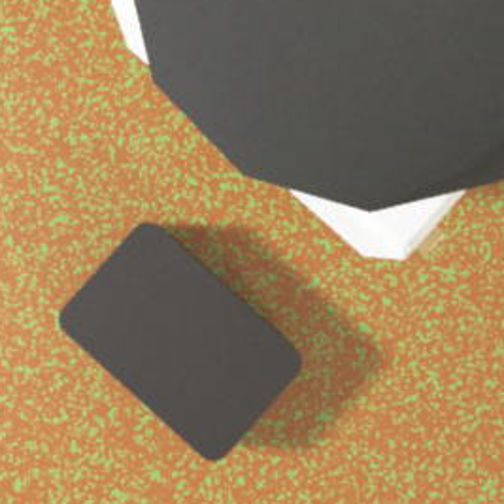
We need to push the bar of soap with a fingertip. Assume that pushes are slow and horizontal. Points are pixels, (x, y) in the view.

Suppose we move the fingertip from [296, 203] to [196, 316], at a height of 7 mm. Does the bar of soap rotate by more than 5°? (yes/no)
no
